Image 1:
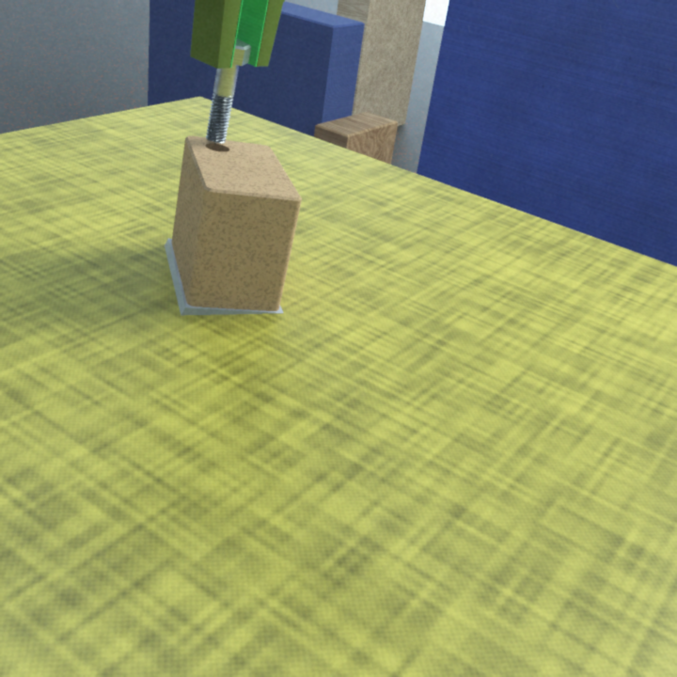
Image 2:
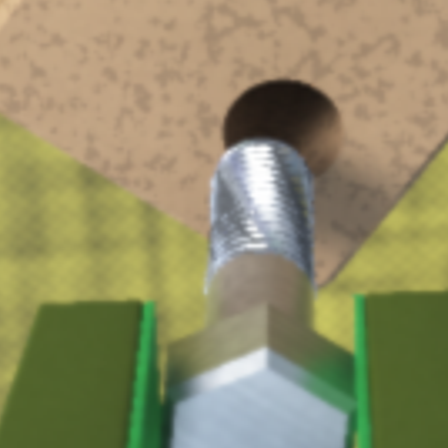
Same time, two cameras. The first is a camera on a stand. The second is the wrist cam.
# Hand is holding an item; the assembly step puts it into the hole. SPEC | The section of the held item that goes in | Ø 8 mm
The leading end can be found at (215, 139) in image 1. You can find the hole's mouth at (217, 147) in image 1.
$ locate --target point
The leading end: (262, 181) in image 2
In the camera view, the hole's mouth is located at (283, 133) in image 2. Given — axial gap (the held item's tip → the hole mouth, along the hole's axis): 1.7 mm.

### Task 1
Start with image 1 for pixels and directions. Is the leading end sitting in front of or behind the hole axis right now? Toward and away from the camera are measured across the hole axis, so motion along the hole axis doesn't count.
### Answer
behind

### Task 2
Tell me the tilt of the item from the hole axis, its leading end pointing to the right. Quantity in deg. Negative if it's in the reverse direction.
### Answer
-1

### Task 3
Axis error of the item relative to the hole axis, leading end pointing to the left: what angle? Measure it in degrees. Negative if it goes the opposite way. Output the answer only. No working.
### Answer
+1

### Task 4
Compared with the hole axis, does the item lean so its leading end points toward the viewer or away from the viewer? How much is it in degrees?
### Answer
away, 2°

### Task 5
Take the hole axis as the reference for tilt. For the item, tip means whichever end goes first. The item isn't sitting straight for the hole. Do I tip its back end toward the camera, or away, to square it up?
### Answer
Away

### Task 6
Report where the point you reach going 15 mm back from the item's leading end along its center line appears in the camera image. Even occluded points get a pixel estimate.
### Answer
(221, 102)

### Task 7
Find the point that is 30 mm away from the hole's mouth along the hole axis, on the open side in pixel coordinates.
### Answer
(229, 69)

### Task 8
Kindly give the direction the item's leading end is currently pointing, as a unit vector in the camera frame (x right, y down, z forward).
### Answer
[-0.24, 0.84, 0.49]

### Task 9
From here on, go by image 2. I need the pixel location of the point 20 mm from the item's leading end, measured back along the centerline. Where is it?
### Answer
(260, 310)

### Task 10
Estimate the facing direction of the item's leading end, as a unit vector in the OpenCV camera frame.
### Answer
[-0.03, -0.40, 0.92]

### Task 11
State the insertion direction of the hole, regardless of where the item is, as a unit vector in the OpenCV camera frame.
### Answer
[-0.03, -0.43, 0.90]

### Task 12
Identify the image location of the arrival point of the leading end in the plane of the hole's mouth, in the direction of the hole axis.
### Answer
(262, 170)

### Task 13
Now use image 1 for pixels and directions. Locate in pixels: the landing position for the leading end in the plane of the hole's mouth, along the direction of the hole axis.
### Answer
(214, 144)

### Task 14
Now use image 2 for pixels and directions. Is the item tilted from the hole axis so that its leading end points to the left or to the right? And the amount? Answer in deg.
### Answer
0°
